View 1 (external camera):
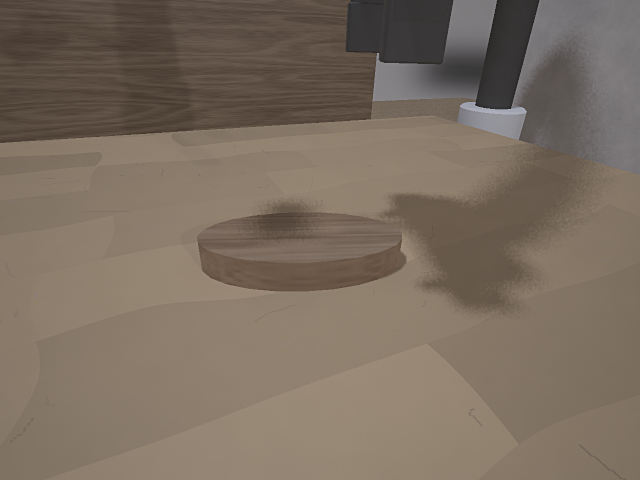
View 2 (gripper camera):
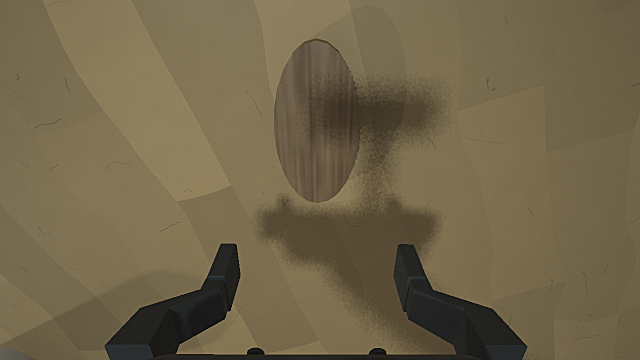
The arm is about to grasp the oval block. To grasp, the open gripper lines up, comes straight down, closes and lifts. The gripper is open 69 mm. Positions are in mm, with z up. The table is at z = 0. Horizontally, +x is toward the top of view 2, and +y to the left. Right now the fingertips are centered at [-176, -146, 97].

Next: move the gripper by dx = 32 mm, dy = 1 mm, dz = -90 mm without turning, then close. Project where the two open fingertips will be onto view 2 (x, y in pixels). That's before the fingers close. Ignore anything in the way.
[261, 126] and [370, 127]

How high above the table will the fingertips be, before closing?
7 mm

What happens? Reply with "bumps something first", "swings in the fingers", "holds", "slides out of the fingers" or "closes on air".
holds
